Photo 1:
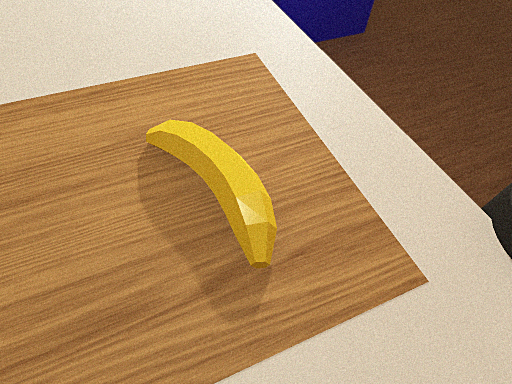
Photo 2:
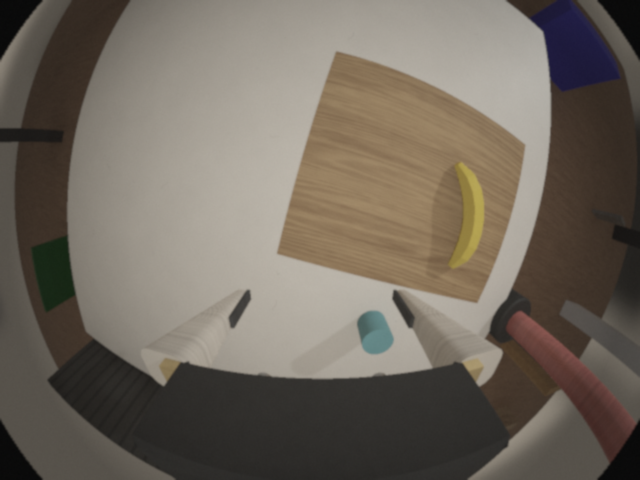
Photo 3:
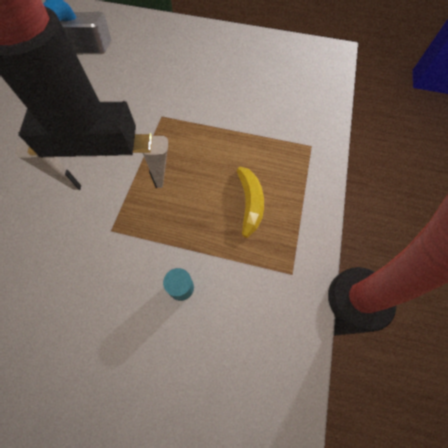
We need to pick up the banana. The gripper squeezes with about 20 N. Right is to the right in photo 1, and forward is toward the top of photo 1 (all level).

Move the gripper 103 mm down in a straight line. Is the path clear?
Yes.
